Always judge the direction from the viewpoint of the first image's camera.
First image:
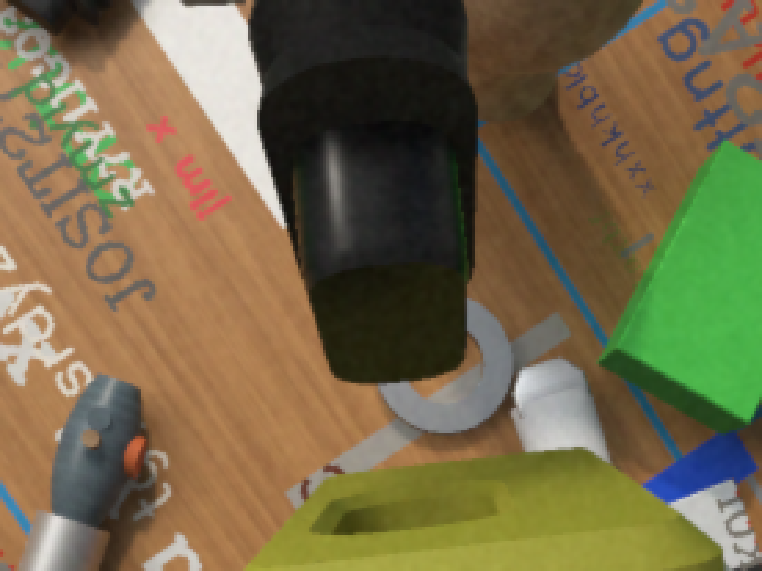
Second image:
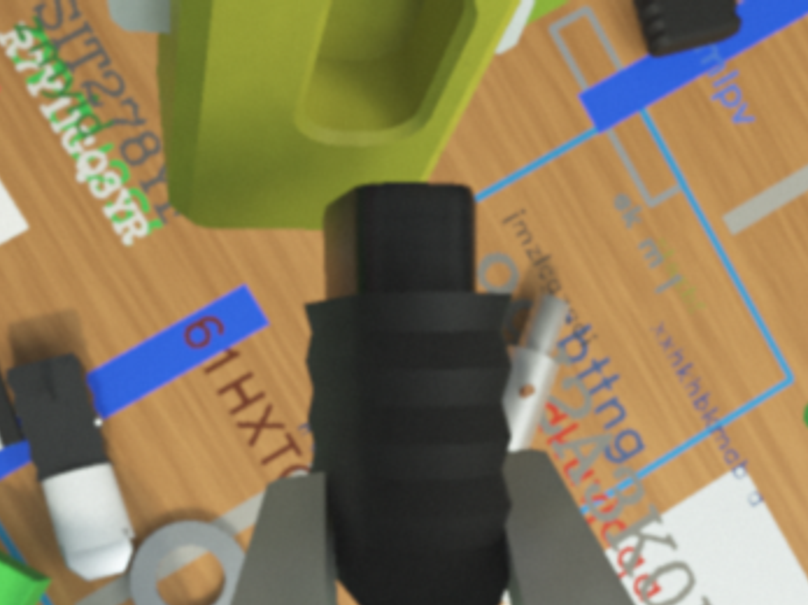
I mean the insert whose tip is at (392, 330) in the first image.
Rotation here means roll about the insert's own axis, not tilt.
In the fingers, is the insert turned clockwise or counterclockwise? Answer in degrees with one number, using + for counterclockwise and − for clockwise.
13
